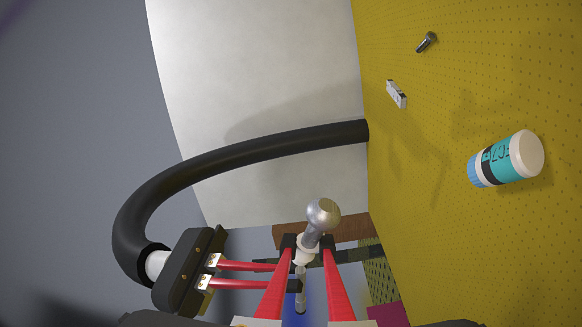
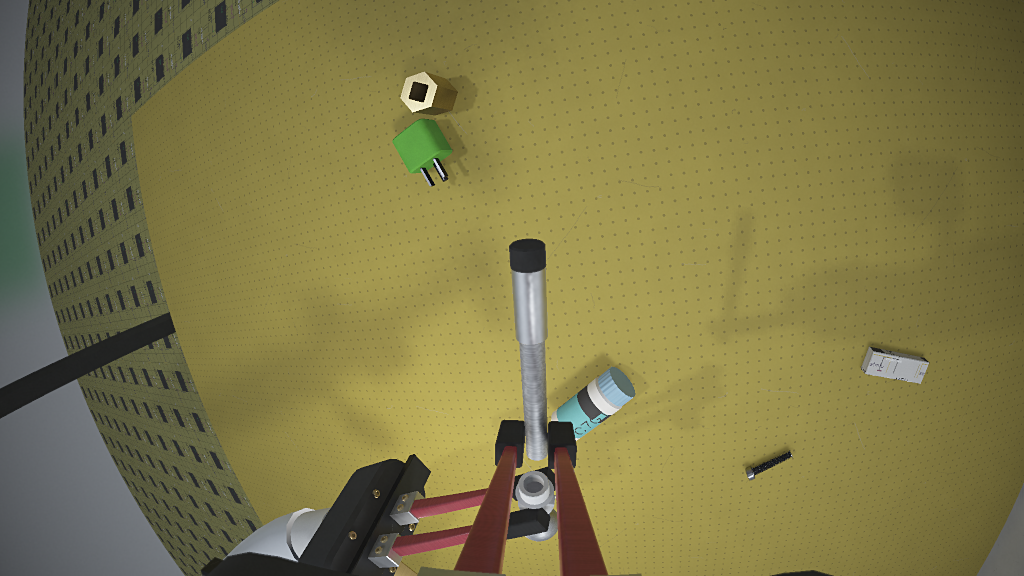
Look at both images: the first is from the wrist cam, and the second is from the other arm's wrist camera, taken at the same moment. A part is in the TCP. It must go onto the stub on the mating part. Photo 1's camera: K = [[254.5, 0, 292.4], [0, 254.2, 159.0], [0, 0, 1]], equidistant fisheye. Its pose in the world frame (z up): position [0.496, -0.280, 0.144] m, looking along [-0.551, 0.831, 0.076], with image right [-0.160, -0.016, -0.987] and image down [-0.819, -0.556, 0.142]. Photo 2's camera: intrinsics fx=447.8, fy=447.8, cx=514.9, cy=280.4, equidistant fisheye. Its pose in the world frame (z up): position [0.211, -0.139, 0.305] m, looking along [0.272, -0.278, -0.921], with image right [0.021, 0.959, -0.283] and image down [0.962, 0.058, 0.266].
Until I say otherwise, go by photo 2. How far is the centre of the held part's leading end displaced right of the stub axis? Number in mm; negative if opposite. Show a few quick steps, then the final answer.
Leading end at [533, 483], stub at [537, 452]
Gap along the axis ≈ 19.4 mm
Pushed straight on, it lands at [531, 452]
Its miss has a component of 5.2 px left
Scale that way ≈ 2.51 px/mm
Offset = 5.2 / 2.51 = 2.1 mm
So: -2.1
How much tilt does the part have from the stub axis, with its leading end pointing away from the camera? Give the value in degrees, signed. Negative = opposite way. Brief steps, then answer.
Leading end at [533, 483]
20 mm back along its center line: [536, 501]
If it were straight, that would be at [535, 511]
The difference has a component of 9.0 px away from the camera
At about 1.65 px/mm, that's 9.0 / 1.65 = 5.5 mm
Its back end leans asin(5.5 / 20) = 16° that way, so its leading end points towards the camera
So: -16
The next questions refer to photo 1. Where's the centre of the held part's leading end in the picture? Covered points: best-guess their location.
[299, 258]
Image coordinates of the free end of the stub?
[300, 269]
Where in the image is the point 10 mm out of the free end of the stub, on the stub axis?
[300, 263]
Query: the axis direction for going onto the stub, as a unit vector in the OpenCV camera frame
[0.02, 0.83, 0.56]
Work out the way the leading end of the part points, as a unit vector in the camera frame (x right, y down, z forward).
[-0.25, 0.78, 0.57]
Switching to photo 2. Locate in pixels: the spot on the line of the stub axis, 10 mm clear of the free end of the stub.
[537, 469]
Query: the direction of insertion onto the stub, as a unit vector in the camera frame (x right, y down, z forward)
[-0.06, -0.92, -0.40]
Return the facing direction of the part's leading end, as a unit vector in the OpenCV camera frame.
[-0.09, -0.77, -0.63]
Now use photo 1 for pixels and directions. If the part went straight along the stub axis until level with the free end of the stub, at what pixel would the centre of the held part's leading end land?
[300, 272]
